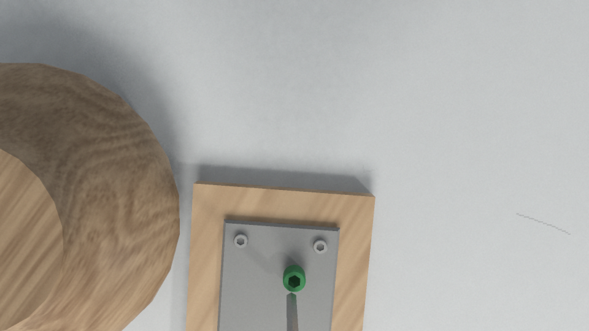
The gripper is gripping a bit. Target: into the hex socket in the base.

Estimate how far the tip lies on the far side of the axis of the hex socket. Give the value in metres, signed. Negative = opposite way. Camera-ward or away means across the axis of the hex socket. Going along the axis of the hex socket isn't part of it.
0.0040
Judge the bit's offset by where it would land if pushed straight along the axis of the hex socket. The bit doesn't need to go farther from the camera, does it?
No, it doesn't.
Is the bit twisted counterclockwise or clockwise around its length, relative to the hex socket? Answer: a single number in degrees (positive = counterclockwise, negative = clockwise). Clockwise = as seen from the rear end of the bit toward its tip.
5
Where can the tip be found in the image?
x=291, y=297
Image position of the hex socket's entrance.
x=294, y=281
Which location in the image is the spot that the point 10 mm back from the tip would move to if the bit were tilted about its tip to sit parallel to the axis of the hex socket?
x=291, y=313
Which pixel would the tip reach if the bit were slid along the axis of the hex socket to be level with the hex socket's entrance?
x=291, y=295
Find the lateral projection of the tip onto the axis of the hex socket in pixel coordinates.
x=294, y=283
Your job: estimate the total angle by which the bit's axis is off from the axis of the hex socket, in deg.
1
